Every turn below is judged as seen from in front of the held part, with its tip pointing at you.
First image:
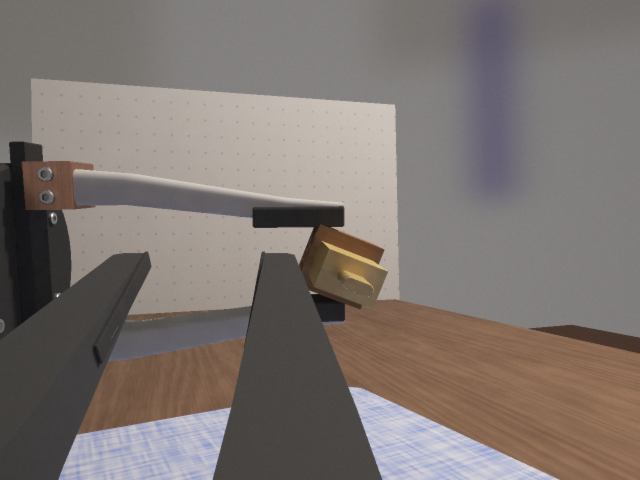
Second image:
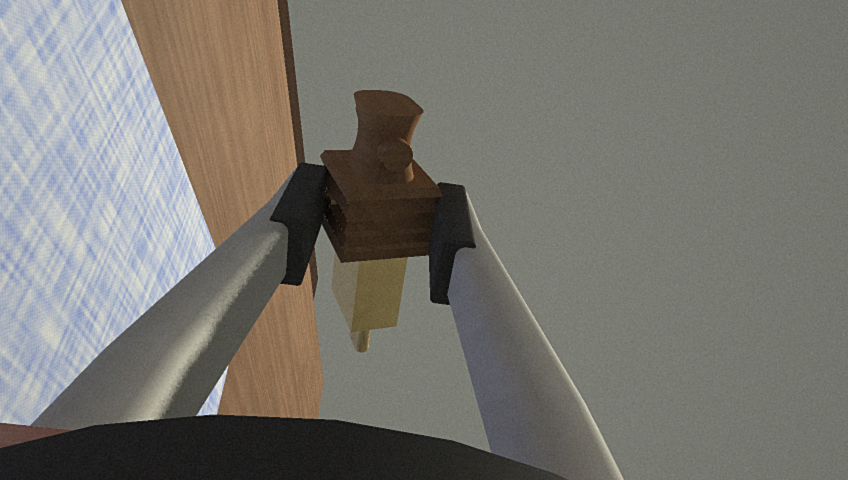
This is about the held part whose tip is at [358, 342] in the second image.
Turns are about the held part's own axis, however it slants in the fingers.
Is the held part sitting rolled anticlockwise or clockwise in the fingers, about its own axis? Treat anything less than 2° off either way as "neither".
clockwise

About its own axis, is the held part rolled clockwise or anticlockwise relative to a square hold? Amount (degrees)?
22° clockwise
